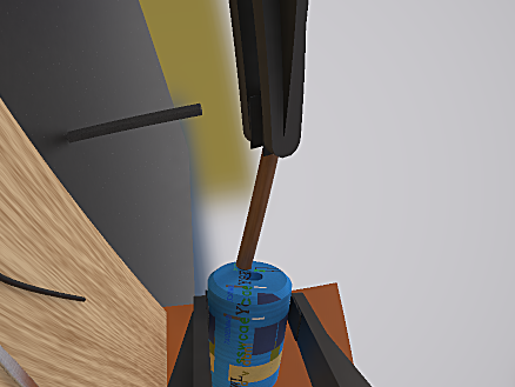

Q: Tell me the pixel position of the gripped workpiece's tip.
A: [243, 267]
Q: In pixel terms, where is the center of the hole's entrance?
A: [253, 276]
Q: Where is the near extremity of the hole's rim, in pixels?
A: [253, 280]
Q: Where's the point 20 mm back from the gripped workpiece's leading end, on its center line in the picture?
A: [254, 221]
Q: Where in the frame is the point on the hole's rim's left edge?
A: [244, 275]
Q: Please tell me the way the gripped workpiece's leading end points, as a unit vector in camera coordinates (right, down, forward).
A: [-0.17, 0.94, 0.28]
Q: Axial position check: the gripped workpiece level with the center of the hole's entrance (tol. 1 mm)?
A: Yes
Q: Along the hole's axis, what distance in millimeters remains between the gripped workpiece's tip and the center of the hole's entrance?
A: 1 mm
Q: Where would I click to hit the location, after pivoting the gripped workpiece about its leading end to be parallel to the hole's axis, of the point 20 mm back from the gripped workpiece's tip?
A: [245, 220]
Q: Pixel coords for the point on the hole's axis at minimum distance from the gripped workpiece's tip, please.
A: [253, 275]
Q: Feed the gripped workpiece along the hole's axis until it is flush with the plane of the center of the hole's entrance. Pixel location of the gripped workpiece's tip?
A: [242, 268]
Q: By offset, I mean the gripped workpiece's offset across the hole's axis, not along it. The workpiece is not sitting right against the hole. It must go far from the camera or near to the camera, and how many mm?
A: Near to the camera, by 6 mm.
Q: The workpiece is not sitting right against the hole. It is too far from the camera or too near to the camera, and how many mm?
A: Too far from the camera, by 6 mm.
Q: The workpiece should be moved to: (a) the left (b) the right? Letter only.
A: b
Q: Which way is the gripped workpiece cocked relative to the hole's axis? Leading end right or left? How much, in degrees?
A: 9.8 degrees left
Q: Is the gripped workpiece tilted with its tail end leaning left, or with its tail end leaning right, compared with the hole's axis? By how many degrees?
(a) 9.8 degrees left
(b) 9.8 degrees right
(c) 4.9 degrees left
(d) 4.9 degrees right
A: b
